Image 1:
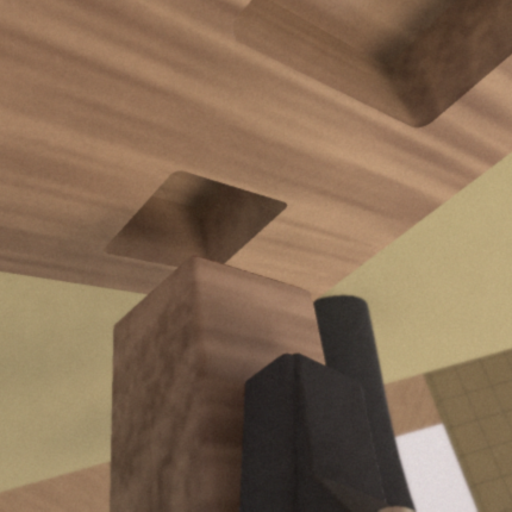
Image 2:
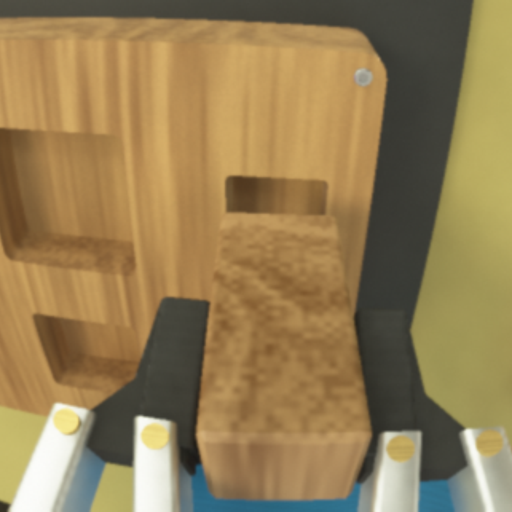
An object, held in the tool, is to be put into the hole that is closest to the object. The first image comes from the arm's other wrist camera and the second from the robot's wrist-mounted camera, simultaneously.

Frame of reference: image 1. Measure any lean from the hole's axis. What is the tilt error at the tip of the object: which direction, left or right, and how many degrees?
Right, 6°
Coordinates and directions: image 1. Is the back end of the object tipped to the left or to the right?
left
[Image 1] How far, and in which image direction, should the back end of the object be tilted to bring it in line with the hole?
6° to the right
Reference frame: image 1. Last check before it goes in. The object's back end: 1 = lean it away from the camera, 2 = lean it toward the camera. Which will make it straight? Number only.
1
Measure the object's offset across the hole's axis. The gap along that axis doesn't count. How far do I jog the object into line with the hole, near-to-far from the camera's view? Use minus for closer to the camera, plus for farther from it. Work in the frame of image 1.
-1.3 mm
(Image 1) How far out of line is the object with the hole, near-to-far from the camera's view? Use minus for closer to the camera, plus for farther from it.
+1.3 mm
